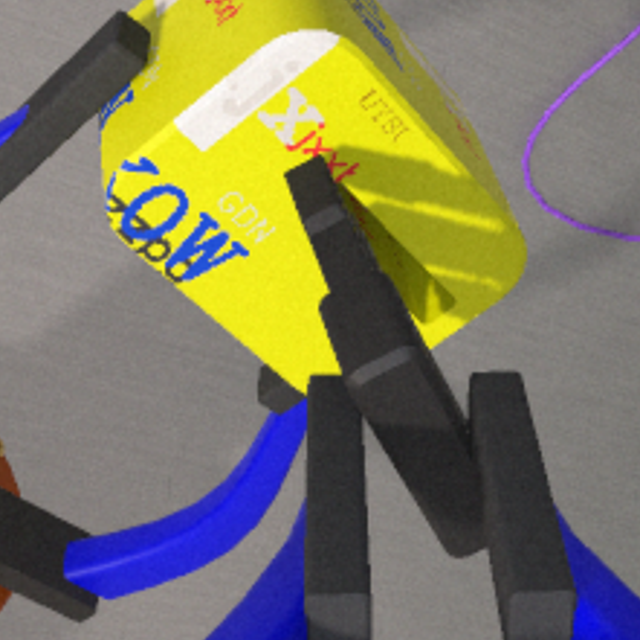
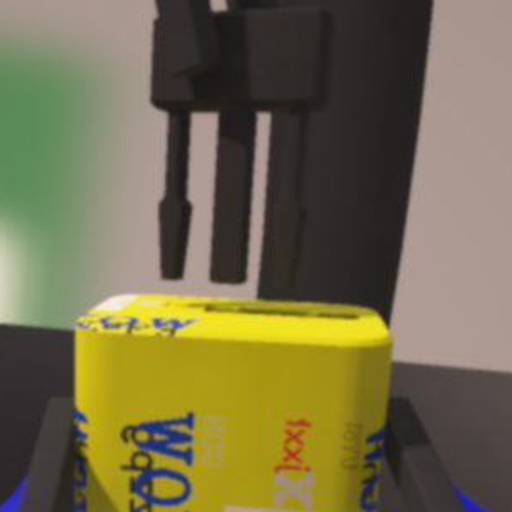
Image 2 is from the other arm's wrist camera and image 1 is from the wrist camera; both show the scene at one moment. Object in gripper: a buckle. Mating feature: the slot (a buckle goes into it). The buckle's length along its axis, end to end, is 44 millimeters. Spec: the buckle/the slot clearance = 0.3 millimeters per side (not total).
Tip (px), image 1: [342, 236]
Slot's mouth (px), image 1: [383, 256]
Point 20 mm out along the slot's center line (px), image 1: [414, 353]
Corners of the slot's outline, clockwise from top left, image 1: [301, 206], [337, 178], [459, 302], [424, 327]
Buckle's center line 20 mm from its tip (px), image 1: [381, 329]
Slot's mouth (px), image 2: [280, 313]
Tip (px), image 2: [227, 283]
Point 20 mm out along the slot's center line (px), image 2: [288, 195]
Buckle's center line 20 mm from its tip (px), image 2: [235, 164]
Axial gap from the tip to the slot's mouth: 4.8 mm
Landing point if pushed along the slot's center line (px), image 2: [226, 310]
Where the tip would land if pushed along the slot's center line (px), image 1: [335, 214]
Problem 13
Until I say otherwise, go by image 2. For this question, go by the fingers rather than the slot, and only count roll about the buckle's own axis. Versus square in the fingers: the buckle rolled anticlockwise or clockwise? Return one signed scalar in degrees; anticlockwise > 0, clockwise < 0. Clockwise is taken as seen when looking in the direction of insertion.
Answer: 24.2
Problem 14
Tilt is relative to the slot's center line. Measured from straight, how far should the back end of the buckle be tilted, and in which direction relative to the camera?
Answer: 3.9°, toward the camera
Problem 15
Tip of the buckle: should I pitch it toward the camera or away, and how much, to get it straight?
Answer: Away, 3.9°
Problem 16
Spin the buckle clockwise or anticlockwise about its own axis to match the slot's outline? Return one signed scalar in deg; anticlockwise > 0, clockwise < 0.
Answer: 14.0
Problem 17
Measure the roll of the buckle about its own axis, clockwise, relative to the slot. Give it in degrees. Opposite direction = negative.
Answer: 14.0
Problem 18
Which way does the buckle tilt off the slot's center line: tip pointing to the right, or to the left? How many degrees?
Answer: Left, 0.6°
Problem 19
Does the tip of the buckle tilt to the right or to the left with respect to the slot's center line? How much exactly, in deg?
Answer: Left, 0.6°
